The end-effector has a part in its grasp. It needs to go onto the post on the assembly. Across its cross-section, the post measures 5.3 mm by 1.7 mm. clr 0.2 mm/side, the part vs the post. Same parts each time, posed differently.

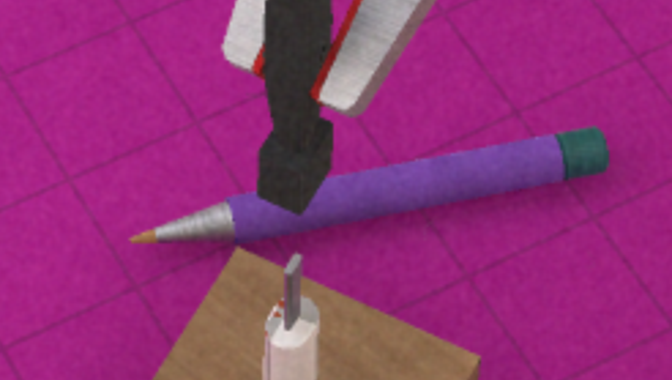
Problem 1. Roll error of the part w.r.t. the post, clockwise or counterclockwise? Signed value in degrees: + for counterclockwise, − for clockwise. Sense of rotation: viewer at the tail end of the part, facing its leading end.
0
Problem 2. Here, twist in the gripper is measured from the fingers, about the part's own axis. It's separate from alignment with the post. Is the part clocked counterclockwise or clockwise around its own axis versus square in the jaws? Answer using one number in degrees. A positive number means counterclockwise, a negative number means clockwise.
0
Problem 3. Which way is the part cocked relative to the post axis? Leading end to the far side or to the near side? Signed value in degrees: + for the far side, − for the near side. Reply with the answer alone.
0
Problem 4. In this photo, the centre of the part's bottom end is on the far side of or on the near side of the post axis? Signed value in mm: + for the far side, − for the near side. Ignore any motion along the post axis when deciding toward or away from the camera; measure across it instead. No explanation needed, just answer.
0
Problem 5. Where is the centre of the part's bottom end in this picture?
(294, 181)
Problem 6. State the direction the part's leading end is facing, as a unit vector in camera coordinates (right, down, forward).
[0.00, 0.60, 0.80]

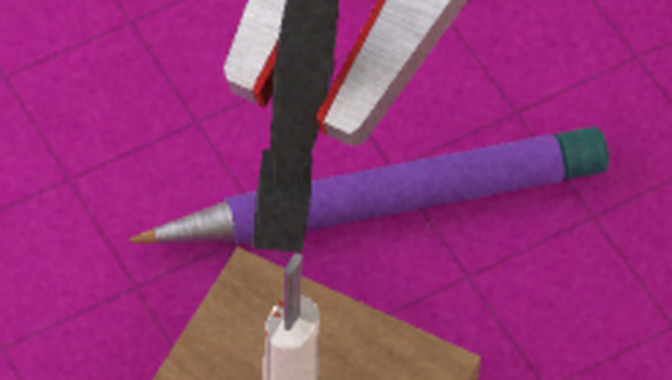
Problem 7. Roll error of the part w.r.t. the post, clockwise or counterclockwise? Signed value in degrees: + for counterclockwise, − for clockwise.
25
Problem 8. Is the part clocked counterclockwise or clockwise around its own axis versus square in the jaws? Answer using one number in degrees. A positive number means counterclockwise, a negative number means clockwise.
25
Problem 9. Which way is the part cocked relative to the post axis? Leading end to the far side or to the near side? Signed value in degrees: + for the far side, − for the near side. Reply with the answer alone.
-10
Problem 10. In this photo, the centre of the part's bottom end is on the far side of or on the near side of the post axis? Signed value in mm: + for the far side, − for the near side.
0
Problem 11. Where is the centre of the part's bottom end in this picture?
(278, 226)
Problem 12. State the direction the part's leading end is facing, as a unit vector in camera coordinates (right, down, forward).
[-0.10, 0.72, 0.69]

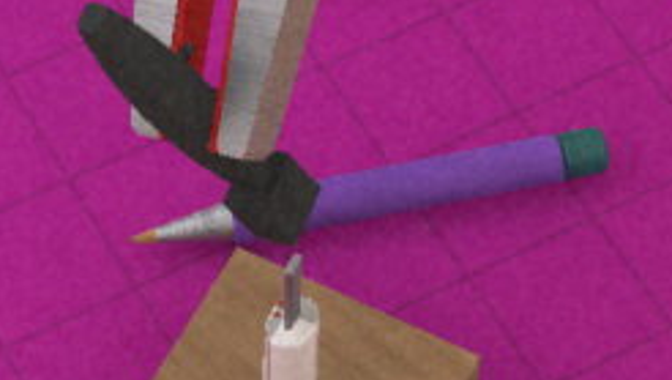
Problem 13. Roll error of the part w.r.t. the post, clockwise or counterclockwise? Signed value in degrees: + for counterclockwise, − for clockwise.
0
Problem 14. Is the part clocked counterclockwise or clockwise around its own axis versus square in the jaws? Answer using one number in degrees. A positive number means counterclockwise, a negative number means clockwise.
0
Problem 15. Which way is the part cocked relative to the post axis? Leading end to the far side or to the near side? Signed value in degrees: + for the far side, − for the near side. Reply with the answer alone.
5
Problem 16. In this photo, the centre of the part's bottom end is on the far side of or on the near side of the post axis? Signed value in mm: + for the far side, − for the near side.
-2
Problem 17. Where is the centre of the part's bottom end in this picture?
(289, 212)
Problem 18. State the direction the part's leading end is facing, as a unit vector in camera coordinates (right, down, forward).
[0.45, 0.48, 0.75]

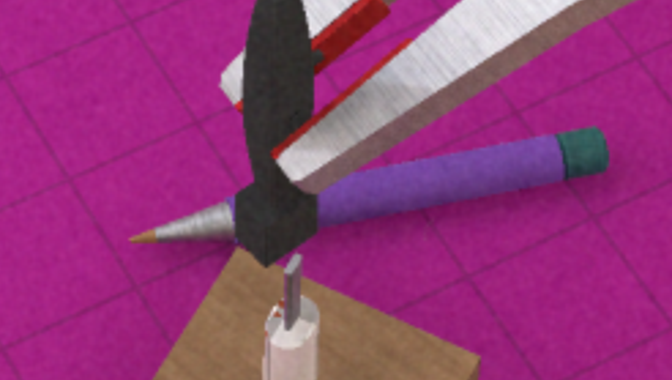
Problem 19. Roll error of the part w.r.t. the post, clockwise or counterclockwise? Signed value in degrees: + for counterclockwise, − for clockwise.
-23
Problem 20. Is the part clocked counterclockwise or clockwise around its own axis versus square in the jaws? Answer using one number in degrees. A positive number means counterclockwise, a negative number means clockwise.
7
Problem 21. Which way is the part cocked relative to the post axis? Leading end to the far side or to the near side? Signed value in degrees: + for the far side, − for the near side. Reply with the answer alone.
0
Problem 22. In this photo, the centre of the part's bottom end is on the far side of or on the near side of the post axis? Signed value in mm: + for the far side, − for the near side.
-6
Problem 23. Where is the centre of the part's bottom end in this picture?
(276, 234)
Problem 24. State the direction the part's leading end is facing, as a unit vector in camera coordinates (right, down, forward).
[0.00, 0.60, 0.80]

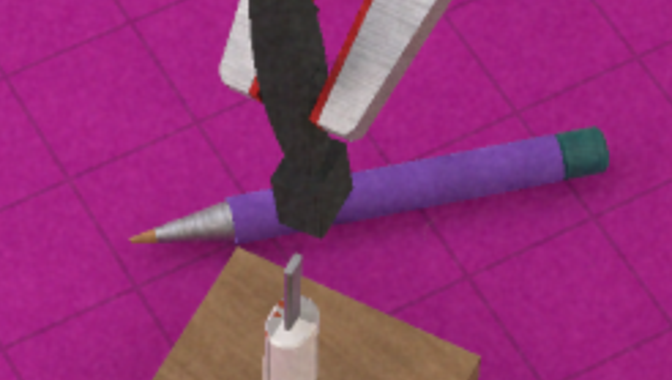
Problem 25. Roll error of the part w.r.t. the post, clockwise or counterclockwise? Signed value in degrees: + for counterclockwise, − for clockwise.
0
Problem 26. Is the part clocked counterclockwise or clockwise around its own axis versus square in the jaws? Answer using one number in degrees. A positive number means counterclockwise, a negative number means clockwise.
0
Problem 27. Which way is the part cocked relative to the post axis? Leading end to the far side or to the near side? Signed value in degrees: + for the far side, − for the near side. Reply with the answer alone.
0
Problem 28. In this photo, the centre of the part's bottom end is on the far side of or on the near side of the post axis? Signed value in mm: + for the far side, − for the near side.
-6
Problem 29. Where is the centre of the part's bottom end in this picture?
(316, 205)
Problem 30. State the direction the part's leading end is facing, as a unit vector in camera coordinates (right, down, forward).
[0.12, 0.60, 0.79]

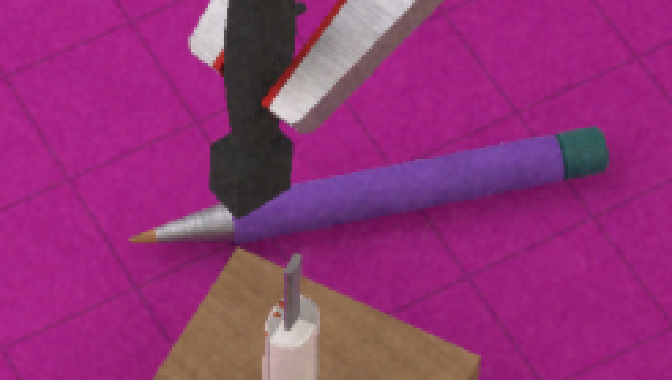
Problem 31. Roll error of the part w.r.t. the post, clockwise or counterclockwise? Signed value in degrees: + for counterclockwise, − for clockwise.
-24
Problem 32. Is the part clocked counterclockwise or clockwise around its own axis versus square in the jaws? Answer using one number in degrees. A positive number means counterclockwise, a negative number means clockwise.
-10
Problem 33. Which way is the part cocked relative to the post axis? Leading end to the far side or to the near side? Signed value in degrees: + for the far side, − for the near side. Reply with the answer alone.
-1
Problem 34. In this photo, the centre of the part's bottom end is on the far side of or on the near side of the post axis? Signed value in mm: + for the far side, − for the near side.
5
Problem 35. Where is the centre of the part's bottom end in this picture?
(249, 188)
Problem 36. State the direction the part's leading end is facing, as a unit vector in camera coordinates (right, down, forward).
[-0.04, 0.61, 0.79]

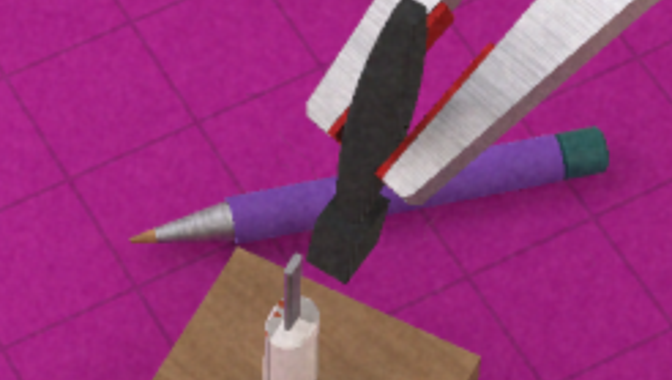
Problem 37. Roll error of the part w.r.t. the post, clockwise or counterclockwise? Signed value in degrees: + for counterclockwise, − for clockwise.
-4
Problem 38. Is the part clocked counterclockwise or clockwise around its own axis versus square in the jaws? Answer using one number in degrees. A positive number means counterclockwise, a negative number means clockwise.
13
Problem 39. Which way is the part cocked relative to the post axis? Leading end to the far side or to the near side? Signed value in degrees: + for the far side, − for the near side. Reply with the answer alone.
-1
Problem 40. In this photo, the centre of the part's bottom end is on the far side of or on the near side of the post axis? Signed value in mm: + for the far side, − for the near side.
3
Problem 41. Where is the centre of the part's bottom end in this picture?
(341, 251)
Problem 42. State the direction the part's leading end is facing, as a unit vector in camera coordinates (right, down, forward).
[-0.13, 0.61, 0.78]

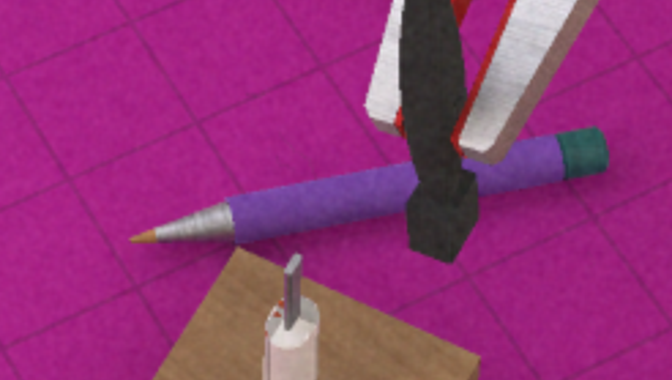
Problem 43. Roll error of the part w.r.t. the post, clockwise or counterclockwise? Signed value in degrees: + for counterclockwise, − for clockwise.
0
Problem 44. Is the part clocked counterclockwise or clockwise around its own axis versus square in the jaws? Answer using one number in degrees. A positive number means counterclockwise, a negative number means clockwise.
-1
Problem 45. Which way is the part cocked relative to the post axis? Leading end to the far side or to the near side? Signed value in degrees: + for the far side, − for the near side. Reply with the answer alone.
-2
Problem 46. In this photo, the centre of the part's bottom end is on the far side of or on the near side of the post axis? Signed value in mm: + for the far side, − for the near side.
9
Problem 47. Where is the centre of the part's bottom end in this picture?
(444, 233)
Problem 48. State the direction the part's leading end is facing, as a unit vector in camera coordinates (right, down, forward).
[0.09, 0.63, 0.77]
